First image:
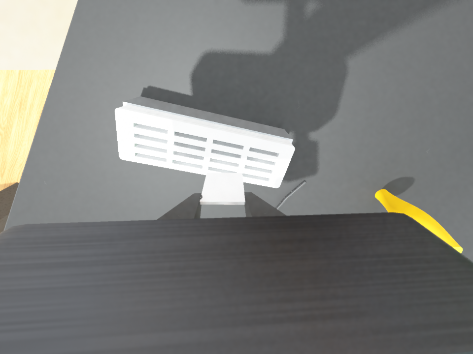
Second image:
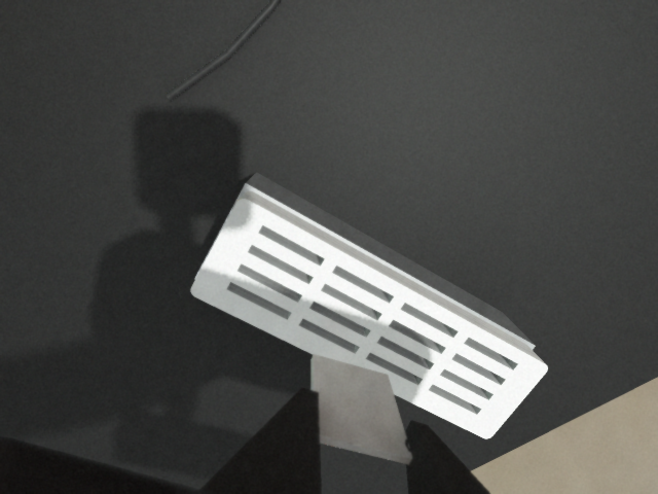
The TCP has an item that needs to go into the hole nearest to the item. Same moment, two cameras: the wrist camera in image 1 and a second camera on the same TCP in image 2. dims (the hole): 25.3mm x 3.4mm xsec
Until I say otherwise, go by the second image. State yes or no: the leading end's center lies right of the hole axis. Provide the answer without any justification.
Yes
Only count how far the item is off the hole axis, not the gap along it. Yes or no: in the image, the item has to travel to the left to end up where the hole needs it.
Yes
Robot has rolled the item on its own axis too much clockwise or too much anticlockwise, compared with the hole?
anticlockwise
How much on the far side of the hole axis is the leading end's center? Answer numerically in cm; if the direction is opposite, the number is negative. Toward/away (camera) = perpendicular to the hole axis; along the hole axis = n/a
-0.09
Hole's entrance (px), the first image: [226, 153]
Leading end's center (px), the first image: [224, 173]
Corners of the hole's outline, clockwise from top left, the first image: [211, 149], [241, 155], [240, 158], [210, 152]
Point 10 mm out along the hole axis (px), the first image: [226, 159]
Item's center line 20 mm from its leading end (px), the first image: [223, 190]
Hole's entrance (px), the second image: [340, 319]
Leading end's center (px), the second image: [349, 366]
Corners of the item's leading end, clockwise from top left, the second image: [313, 353], [387, 374], [385, 379], [311, 359]
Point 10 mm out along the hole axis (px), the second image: [342, 333]
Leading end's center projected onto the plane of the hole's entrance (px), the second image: [342, 317]
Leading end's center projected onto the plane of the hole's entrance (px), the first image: [226, 155]
